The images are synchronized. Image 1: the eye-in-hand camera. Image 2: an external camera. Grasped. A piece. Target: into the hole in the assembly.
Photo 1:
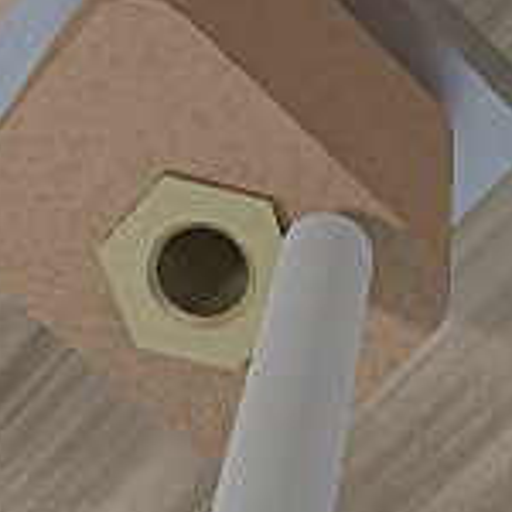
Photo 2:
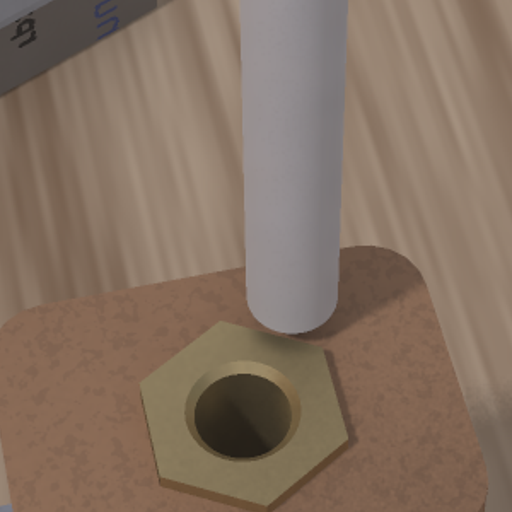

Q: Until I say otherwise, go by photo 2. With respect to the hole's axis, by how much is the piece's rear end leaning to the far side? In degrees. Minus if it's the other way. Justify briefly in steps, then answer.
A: If it were straight, the piece would be seen about 34° from end-on
It's seen about 33° from end-on
Its rear end leans 34 - 33 = 1° to the near side, so its tip points to the far side
Answer: -1
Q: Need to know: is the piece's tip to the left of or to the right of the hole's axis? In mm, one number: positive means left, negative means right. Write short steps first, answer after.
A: Tip at (292, 294), hole at (242, 410)
Gap along the axis ≈ 1.6 mm
Pushed straight in, it lands at (292, 304)
Its miss has a component of 49.3 px right
Scale that way ≈ 10.92 px/mm
Offset = 49.3 / 10.92 = 4.5 mm
Answer: -4.5
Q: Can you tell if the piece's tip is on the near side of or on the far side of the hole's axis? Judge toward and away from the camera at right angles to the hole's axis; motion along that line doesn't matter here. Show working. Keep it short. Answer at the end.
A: Photo 2: tip at (292, 294), hole at (242, 410)
Photo 1: tip at (326, 257), hole at (201, 276)
Let g be the gap along the axis, d the offset away from photo 2's camera, and s the offset to the right in photo 2
s ≈ 4.5 mm
In photo 2 it looks 10.5 mm out along the axis: 0.52 g + 0.85 d - 0.02 s = 10.5
In photo 1 it looks -5.5 mm out along the axis: 0.39 g - 0.75 d + 0.54 s = -5.5
Solving: g = 1.7 mm, d = 11.4 mm
Answer: Far side
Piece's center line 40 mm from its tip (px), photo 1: (283, 462)
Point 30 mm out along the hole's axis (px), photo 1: (156, 419)
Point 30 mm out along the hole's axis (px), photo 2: (239, 212)
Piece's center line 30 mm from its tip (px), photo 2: (293, 92)
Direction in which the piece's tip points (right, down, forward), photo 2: [-0.01, 0.64, 0.77]
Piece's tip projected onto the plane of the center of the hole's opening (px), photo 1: (327, 251)
